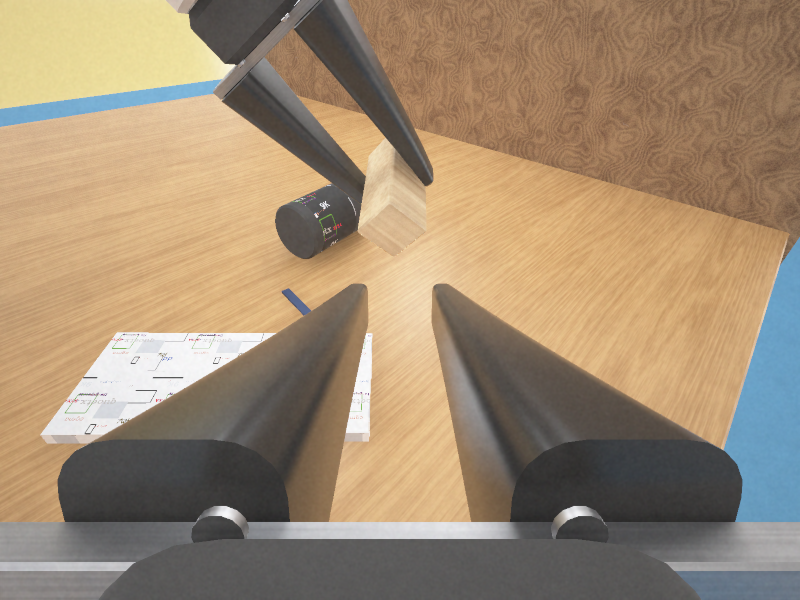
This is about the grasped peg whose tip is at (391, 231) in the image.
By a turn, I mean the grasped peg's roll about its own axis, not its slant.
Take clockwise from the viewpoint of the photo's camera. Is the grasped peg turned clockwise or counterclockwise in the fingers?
Counterclockwise
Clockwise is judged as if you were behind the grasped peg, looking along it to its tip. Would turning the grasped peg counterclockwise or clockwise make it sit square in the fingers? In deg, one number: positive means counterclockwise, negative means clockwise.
+11
